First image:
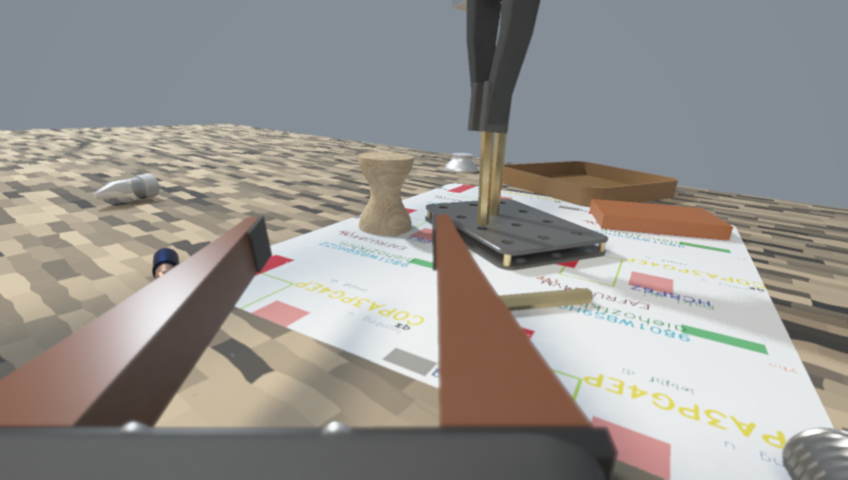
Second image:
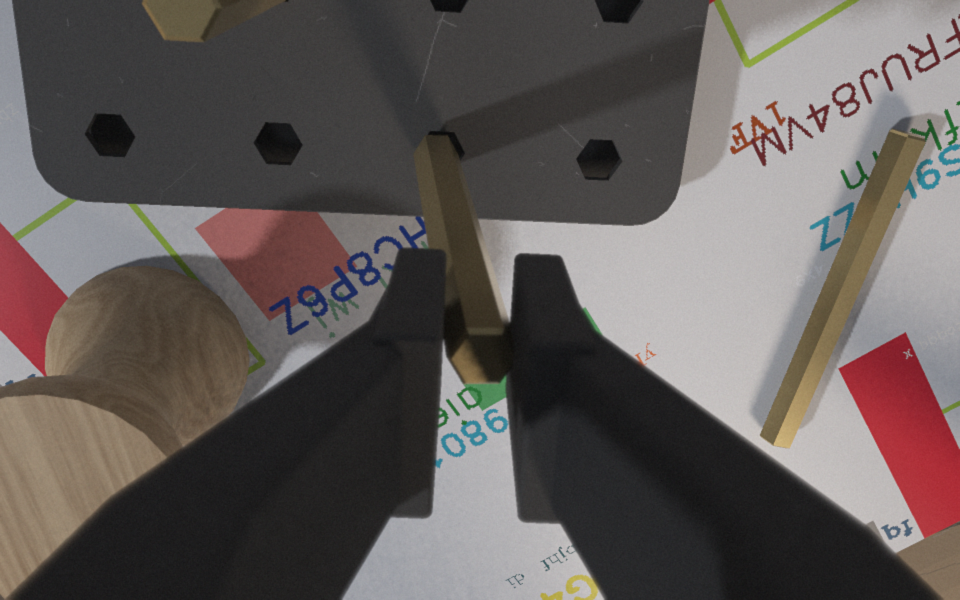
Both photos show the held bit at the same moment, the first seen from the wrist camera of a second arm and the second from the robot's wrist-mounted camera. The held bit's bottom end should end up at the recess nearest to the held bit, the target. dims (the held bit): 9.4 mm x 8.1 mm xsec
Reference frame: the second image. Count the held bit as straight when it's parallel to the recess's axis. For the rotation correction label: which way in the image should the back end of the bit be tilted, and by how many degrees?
Left, 3°
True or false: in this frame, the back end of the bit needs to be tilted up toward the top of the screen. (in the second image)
True
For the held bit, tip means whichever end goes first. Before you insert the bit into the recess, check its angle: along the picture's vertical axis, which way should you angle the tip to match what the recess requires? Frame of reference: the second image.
Down
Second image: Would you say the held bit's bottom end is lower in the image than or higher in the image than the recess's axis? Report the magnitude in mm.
0 mm
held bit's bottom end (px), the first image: x=482, y=224
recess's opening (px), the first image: x=482, y=228
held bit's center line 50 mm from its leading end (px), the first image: x=486, y=161
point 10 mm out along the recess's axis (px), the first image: x=483, y=216
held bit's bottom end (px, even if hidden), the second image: x=435, y=153
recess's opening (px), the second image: x=441, y=152
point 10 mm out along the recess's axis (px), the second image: x=442, y=163
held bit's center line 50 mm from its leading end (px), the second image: x=458, y=249
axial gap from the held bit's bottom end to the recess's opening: 3 mm
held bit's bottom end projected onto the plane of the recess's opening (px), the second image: x=435, y=150
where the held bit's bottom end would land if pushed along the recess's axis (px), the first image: x=482, y=228
